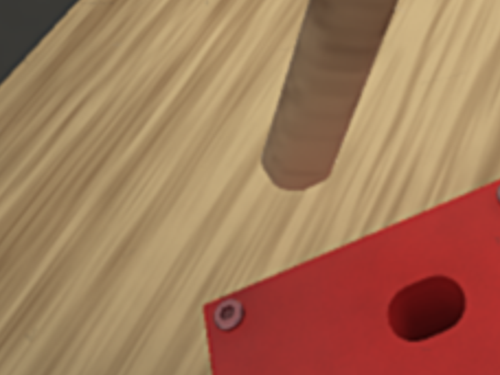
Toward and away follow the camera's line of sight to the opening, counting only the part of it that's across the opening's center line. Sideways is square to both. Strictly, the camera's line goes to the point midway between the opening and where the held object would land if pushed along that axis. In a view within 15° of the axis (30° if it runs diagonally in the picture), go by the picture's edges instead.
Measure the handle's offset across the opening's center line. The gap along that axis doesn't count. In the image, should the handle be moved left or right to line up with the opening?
Right
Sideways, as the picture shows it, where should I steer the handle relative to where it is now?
Further right
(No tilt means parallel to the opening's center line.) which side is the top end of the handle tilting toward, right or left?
right
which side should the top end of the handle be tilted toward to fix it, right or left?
left
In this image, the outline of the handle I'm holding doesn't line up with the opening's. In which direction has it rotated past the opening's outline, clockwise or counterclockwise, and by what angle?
Clockwise, 5°.
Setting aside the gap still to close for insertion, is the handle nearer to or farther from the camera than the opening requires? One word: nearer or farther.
farther
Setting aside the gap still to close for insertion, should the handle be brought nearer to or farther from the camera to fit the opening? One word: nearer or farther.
nearer
